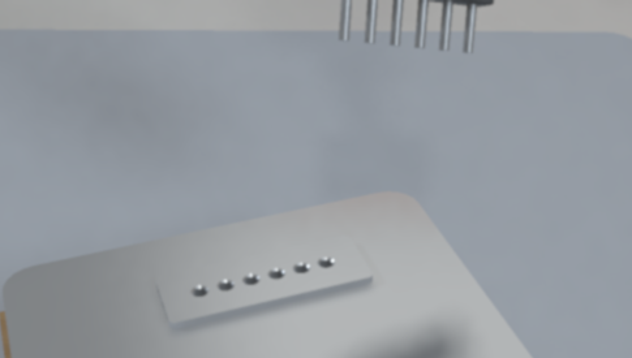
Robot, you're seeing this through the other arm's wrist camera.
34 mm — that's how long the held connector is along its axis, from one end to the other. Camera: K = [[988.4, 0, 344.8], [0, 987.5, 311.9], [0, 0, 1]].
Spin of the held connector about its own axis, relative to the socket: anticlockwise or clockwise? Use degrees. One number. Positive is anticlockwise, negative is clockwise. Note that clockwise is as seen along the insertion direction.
0
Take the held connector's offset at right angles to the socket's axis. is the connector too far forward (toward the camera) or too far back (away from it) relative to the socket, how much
too far back, 22.5 mm
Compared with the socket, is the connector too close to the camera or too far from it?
Too far
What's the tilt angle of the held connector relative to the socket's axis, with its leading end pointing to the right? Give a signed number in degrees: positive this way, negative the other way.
-5
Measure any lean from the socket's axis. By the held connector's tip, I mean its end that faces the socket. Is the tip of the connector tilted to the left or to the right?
The tip is tilted to the left.
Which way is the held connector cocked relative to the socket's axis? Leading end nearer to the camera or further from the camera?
Nearer
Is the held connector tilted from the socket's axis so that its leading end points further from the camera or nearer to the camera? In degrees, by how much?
29° nearer
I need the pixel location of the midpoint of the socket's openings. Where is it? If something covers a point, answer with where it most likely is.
(264, 276)
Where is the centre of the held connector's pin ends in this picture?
(407, 46)
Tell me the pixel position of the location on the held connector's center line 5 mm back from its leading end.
(409, 19)
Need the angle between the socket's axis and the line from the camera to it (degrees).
52
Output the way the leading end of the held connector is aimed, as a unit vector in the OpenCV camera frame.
[-0.07, 0.98, 0.19]
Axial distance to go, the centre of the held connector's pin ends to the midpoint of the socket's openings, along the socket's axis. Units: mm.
36.3 mm
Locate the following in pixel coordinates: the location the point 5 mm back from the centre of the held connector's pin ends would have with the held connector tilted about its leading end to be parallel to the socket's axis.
(407, 21)
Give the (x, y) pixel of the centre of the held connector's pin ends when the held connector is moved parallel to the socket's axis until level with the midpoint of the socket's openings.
(402, 207)
